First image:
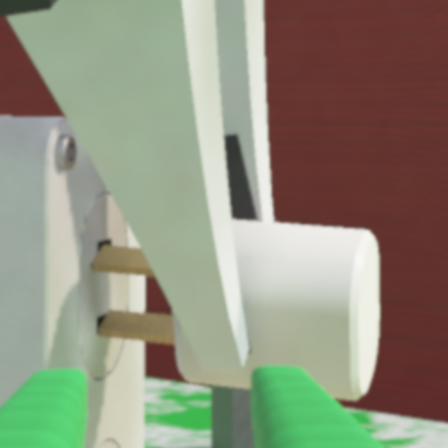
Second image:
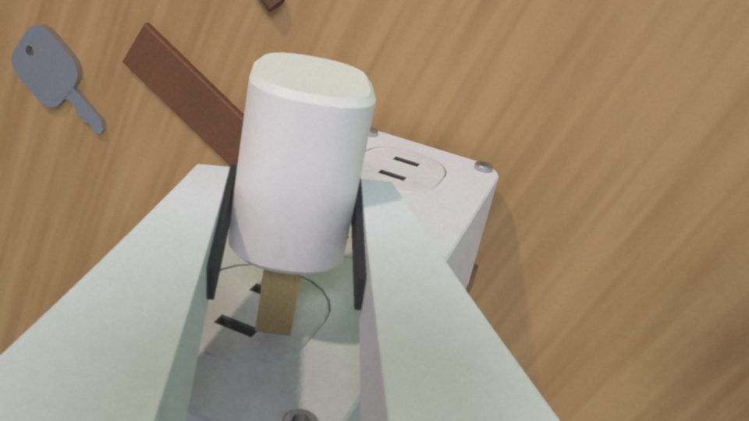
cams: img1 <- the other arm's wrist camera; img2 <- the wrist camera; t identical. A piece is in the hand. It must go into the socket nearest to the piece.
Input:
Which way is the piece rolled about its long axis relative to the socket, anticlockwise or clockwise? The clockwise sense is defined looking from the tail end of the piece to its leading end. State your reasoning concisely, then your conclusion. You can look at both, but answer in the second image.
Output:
Across its leading end, its midline runs from (257, 310) to (291, 315)
Matched to the socket, that would run from (259, 307) to (289, 318)
So it's rolled about 25° anticlockwise
Answer: anticlockwise

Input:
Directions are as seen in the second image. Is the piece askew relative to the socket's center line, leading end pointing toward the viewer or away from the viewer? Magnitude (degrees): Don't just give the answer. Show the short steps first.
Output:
If it were straight, the piece would be seen about 55° from end-on
It's seen about 57° from end-on
Its tail end leans 57 - 55 = 2° away from the viewer, so its leading end points toward the viewer
Answer: 2° toward

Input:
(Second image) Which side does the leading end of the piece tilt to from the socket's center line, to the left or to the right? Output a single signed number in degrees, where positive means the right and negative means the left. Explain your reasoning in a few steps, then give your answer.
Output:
Leading end at (274, 312)
30 mm back along its center line: (299, 163)
If it were straight, that would be at (295, 166)
The difference has a component of 3.5 px to the right
At about 5.97 px/mm, that's 3.5 / 5.97 = 0.6 mm
Its tail end leans asin(0.6 / 30) = 1° that way, so its leading end points to the left
Answer: -1

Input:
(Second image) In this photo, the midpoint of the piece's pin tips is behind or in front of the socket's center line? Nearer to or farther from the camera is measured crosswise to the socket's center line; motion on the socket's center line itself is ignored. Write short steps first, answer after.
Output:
The second image: leading end at (274, 312), socket at (254, 308)
The first image: leading end at (99, 290), socket at (104, 285)
Let g be the gap along the axis, d the offset away from the second image's camera, and s the offset to the right in the second image
s ≈ 3.8 mm
In the second image it looks -0.3 mm out along the axis: 0.82 g + 0.58 d - 0.01 s = -0.3
In the first image it looks 0.8 mm across the axis (down is positive): 0.86 d + 0.51 s = 0.8
Solving: g = 0.6 mm, d = -1.3 mm
Answer: in front
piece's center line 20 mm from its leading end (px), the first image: (214, 301)
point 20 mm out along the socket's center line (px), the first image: (217, 289)
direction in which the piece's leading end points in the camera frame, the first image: [-0.96, -0.07, 0.27]
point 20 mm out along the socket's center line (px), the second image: (266, 215)
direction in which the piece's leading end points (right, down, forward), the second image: [-0.20, 0.90, 0.39]
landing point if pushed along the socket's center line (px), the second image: (274, 315)
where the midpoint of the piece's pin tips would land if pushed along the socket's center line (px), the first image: (96, 290)

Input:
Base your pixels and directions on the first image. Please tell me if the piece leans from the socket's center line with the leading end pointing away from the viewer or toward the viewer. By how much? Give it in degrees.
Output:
0°
